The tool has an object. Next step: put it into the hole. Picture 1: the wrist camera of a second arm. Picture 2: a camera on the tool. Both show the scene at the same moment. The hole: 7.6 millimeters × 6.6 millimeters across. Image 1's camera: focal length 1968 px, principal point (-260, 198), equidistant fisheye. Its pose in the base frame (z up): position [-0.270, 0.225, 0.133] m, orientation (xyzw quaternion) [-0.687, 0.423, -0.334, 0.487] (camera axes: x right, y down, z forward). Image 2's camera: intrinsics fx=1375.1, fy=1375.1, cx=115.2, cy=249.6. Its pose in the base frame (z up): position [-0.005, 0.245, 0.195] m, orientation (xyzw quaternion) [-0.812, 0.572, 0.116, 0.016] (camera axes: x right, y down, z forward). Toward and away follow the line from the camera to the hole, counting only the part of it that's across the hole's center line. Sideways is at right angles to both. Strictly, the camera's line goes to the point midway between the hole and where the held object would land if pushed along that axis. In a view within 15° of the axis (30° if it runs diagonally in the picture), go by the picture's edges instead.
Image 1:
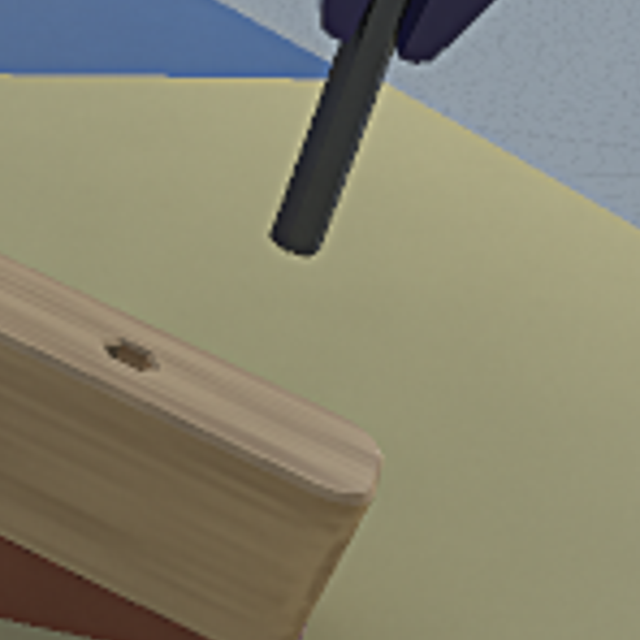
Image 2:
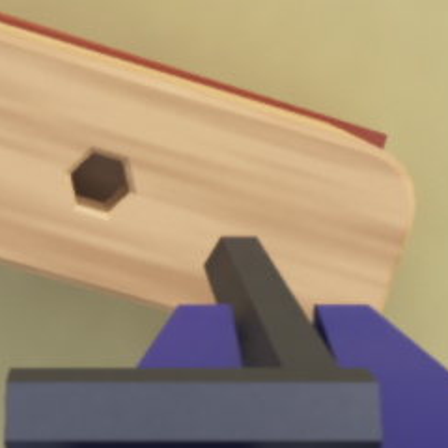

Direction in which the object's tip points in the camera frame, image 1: [-0.24, 0.90, 0.37]
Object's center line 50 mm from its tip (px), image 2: (303, 400)
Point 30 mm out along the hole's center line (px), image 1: (216, 159)
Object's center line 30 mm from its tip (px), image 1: (371, 33)
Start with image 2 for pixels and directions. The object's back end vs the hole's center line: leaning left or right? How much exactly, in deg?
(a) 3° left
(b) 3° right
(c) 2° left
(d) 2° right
a
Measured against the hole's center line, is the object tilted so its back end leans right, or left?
Left
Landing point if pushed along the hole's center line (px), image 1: (221, 400)
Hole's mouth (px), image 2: (100, 183)
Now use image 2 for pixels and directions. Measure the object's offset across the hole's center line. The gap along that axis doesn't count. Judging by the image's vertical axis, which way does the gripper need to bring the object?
Up
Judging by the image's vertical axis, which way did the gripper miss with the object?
Down
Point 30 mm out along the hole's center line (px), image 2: (115, 228)
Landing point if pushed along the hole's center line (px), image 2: (208, 224)
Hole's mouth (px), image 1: (130, 354)
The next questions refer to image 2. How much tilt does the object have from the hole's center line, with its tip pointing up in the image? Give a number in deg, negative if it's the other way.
-1
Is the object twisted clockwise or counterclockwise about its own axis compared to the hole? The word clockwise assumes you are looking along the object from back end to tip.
Counterclockwise
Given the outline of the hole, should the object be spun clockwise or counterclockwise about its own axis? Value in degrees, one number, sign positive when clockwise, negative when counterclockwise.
+17
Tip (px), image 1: (293, 246)
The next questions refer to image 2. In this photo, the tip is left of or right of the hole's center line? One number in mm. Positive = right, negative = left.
+12.9
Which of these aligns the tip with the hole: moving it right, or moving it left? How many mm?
Left, 12.9 mm
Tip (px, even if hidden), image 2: (237, 264)
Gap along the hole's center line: 23.9 mm
